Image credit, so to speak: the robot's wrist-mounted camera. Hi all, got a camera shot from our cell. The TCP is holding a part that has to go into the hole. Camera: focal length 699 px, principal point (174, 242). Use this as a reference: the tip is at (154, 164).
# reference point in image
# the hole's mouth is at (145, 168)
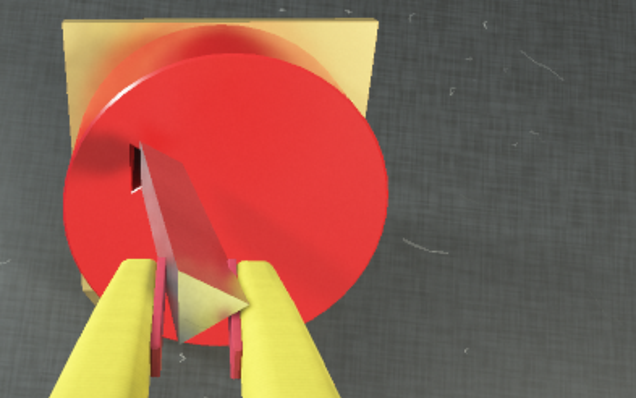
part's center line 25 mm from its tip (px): (164, 193)
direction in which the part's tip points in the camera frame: [-0.11, -0.37, 0.92]
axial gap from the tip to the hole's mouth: 8.3 mm
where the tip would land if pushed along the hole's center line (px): (154, 152)
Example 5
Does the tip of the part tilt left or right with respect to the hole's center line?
left
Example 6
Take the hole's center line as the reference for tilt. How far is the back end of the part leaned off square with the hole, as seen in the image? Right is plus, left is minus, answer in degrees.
5°
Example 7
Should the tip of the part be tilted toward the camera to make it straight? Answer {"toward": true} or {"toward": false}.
{"toward": true}
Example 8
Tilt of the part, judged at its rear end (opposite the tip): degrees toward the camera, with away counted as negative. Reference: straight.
8°
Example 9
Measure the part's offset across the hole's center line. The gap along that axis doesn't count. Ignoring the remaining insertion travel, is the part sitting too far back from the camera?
No.
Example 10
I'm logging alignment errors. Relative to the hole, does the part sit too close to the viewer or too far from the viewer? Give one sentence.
It sits too close to the viewer.
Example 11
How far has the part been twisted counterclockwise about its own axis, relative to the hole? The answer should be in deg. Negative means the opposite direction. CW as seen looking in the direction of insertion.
0
